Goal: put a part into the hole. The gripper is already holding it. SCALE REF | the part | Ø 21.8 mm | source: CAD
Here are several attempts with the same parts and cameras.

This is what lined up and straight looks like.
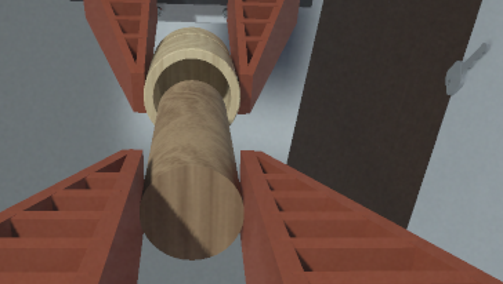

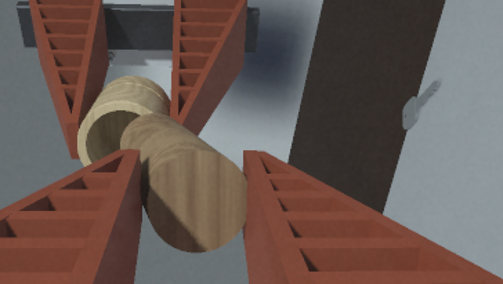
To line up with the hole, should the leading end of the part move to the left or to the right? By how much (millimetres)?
Left, 10.1 mm
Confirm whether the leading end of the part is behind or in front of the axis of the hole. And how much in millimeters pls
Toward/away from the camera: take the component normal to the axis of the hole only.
In front, 11.9 mm
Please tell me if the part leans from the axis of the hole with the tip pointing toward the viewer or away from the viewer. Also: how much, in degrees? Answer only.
Away, 11 degrees
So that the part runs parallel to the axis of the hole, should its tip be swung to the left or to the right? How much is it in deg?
Right, 8 degrees
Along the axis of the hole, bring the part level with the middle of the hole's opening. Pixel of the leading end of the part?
[158, 124]
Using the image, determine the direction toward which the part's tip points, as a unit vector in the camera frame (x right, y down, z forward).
[-0.25, -0.27, 0.93]
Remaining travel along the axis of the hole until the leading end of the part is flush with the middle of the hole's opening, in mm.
28.1 mm

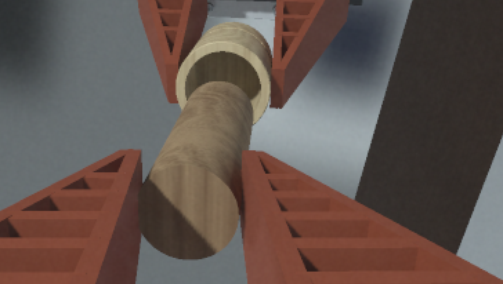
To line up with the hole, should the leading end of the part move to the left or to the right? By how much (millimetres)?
Left, 1.1 mm
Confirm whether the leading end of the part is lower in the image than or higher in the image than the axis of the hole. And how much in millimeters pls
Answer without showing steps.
Lower, 1.8 mm
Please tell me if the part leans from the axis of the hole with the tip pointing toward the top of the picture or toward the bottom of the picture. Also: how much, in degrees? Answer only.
0 degrees
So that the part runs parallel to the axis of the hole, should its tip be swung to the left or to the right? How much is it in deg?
0 degrees
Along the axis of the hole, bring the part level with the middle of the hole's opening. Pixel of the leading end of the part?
[226, 95]
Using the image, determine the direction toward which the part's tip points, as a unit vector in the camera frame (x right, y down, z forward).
[0.07, -0.44, 0.90]
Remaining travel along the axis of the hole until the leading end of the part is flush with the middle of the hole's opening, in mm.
Unclear from nearly end-on: about 9 to 32 mm. A side view would help.

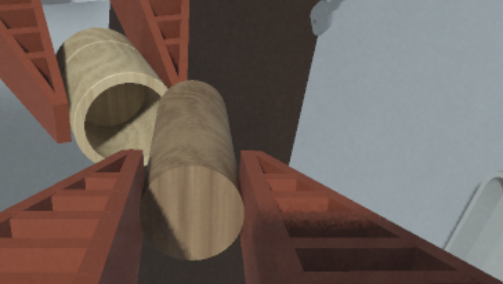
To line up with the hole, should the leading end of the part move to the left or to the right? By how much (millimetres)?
Left, 19.8 mm
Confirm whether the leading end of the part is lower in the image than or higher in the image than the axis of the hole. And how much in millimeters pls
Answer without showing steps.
Higher, 1.8 mm
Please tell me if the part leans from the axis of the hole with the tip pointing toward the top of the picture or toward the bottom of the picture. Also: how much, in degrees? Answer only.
Down, 9 degrees
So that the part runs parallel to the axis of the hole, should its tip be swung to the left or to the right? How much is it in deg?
Left, 18 degrees
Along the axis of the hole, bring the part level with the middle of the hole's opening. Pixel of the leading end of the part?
[187, 109]
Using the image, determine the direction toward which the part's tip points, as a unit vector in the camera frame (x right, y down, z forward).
[-0.06, -0.44, 0.90]
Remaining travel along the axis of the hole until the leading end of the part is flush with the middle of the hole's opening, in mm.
4.4 mm
